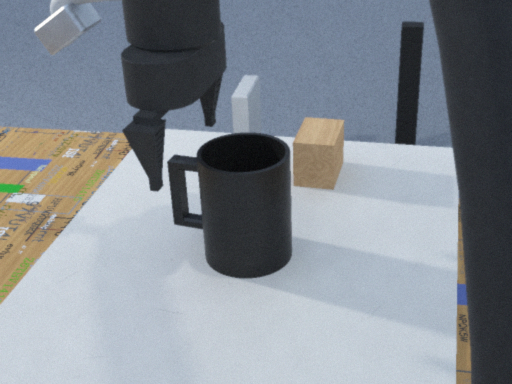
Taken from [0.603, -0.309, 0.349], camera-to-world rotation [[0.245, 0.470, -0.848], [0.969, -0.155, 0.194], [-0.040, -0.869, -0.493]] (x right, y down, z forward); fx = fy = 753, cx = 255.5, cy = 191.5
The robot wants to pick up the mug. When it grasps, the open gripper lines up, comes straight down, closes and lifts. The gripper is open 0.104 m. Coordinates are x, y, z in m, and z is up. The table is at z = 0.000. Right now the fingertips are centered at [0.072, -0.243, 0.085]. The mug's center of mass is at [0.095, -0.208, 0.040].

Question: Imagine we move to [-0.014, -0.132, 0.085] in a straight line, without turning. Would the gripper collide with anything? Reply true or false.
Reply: true
